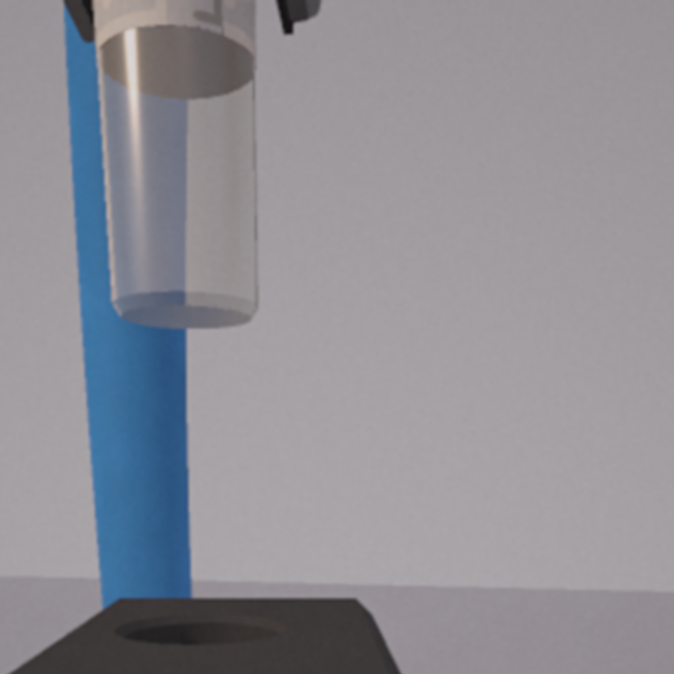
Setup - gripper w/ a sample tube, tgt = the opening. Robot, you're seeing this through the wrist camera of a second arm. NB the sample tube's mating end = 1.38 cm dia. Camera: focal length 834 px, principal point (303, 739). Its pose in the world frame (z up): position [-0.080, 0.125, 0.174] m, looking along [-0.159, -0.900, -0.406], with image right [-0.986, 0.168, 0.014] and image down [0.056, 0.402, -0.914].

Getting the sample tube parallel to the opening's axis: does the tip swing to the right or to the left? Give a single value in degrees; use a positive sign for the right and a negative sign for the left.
0

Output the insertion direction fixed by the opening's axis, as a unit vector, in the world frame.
[0.00, 0.11, -0.99]

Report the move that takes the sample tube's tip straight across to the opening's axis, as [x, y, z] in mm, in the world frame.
[-0.3, -0.8, -0.1]

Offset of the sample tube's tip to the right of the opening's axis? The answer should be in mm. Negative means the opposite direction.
-0.2

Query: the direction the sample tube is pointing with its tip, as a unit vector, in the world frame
[0.01, 0.11, -0.99]

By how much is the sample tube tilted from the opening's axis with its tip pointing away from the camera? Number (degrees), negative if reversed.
0

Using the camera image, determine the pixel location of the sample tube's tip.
(187, 318)

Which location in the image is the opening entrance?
(201, 628)

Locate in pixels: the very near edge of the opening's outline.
(201, 643)

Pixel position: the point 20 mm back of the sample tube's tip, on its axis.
(177, 68)

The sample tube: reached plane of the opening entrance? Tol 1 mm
no

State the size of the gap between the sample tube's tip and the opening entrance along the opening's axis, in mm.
30.0 mm

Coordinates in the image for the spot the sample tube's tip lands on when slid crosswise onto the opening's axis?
(189, 319)

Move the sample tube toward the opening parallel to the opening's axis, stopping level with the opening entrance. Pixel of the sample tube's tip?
(199, 629)
